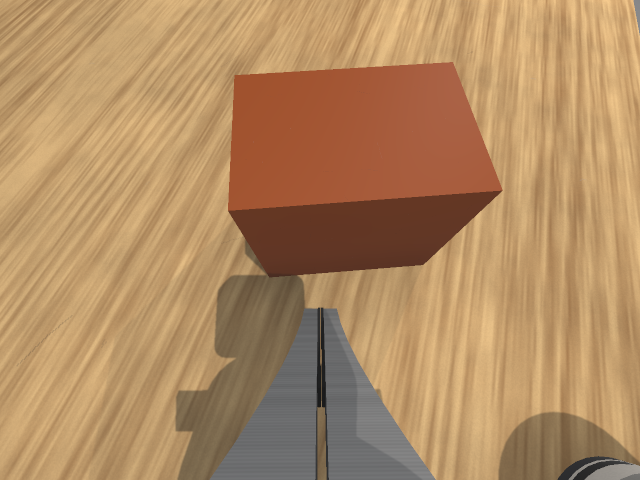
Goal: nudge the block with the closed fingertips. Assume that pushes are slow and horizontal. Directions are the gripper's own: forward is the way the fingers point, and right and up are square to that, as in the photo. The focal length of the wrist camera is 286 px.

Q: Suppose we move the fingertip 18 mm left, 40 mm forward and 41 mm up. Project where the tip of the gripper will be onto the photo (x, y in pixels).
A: (279, 184)

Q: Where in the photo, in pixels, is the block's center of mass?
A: (346, 187)

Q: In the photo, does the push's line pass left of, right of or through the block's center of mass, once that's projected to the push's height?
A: Left of it

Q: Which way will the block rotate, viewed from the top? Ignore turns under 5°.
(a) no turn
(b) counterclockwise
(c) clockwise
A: c
